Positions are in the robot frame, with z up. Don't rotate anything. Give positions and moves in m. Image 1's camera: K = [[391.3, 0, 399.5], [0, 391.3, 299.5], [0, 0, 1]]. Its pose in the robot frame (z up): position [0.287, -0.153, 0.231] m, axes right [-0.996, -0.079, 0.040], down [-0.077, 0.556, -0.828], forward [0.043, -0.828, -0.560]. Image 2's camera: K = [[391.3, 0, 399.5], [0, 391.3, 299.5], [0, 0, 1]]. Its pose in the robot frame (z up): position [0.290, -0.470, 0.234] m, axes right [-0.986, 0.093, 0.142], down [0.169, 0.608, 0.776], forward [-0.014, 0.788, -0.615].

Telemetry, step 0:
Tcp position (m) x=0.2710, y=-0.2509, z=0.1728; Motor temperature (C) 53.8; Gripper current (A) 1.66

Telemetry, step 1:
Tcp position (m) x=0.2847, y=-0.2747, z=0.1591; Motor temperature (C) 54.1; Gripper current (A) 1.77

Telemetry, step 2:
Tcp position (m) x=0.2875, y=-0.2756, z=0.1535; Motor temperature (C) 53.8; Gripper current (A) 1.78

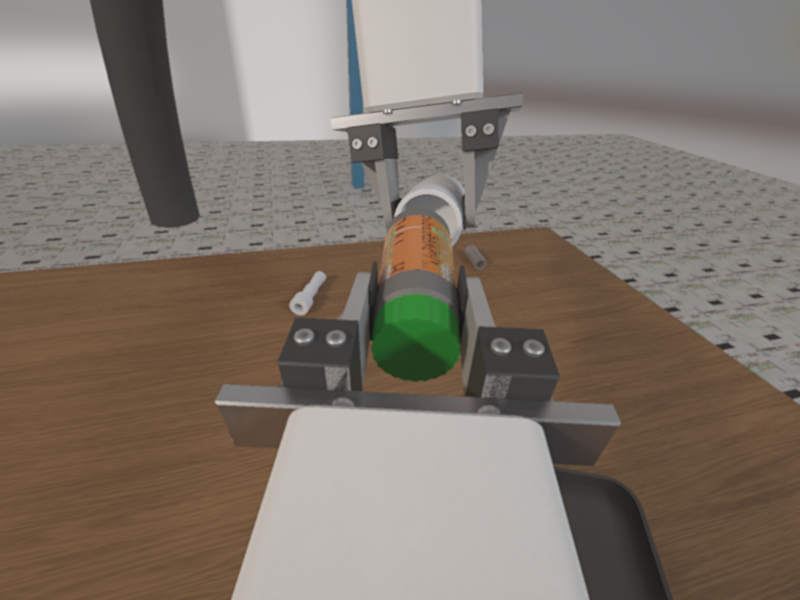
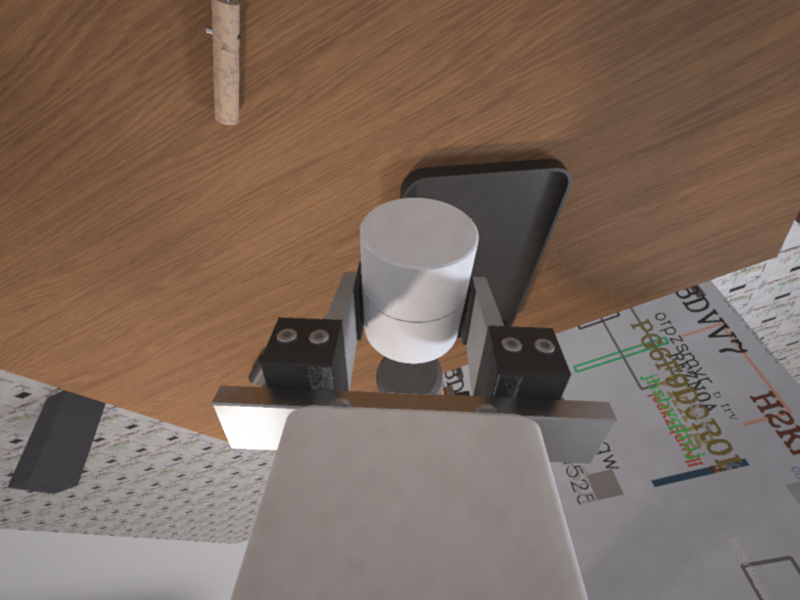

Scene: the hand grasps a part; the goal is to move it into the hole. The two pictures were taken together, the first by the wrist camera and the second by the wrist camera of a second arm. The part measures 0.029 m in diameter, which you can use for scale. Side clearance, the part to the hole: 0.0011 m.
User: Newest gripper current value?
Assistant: 1.78 A
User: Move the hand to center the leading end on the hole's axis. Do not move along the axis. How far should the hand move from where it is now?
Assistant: x=-0.0001, y=0.0003, z=-0.0031
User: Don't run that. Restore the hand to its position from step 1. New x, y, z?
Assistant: x=0.2847, y=-0.2747, z=0.1591
